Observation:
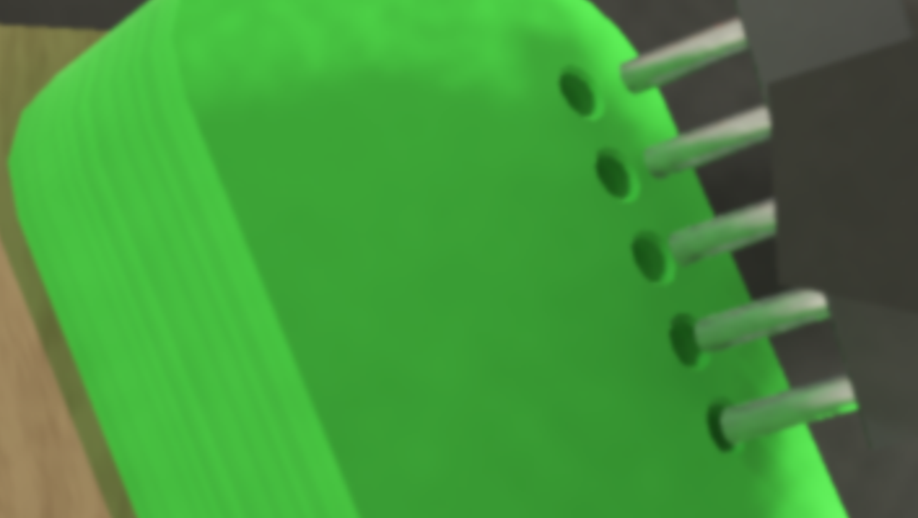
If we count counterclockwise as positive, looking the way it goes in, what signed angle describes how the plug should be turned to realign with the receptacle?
4°
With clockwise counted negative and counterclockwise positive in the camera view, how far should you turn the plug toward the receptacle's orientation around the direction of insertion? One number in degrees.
+4°
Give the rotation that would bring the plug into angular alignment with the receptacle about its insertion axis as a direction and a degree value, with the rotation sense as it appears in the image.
anticlockwise 4 deg
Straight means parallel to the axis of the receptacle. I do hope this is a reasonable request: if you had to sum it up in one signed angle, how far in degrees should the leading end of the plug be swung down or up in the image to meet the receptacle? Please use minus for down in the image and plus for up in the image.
-7°
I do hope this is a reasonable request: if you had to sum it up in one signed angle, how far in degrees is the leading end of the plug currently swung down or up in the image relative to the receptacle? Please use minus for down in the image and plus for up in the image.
+7°
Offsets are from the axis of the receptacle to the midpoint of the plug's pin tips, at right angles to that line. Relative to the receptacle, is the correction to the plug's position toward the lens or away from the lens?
Toward the lens
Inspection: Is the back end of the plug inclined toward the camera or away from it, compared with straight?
The back end is inclined 6° away from the camera.
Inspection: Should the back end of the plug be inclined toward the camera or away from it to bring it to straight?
The back end should be inclined 6° toward the camera.
